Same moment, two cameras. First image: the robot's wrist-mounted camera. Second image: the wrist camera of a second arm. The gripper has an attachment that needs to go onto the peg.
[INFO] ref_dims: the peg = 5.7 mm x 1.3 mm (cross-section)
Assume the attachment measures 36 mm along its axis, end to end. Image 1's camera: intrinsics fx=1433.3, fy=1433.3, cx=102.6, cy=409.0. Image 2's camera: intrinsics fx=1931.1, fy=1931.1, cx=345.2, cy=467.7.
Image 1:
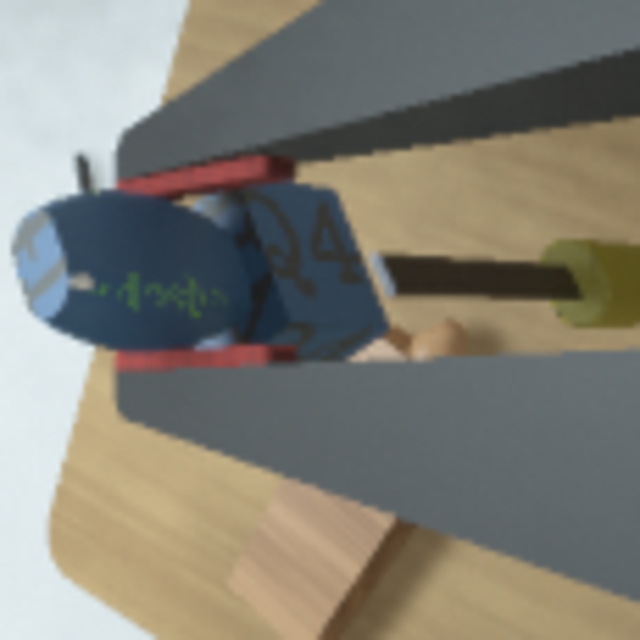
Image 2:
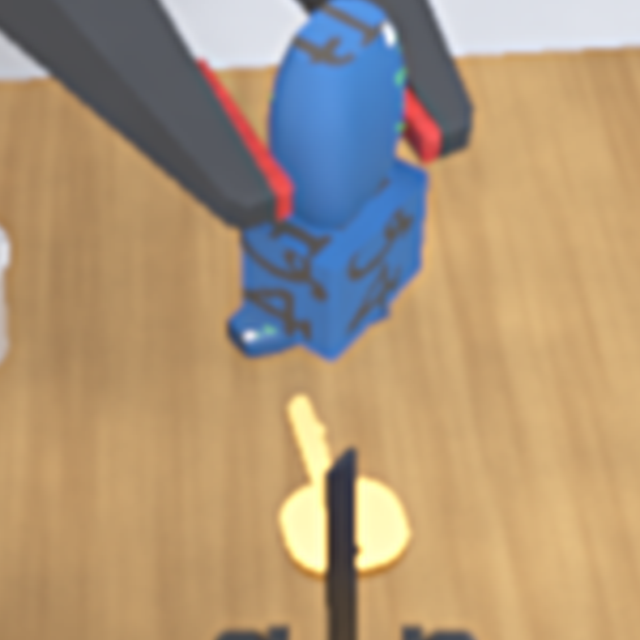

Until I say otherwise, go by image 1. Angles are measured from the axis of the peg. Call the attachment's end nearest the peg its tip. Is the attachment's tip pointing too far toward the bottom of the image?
Yes

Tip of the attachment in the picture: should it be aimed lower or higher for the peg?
higher

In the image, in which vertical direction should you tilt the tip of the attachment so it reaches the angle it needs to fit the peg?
Up

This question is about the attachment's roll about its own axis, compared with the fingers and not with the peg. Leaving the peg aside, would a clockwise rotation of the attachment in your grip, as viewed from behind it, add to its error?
No

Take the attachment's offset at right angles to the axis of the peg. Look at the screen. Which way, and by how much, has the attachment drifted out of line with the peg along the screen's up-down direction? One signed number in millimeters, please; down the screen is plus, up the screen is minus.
+1.6 mm

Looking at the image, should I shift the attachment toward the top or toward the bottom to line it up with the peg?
Shift it toward the top of the image.

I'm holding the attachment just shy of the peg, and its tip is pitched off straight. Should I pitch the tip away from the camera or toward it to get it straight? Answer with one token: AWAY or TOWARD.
AWAY

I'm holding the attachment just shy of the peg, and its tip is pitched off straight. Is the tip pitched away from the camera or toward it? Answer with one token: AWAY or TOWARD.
TOWARD

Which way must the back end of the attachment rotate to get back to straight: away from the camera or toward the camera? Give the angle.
Toward the camera, 9°

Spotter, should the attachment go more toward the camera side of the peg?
No

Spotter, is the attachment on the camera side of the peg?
Yes
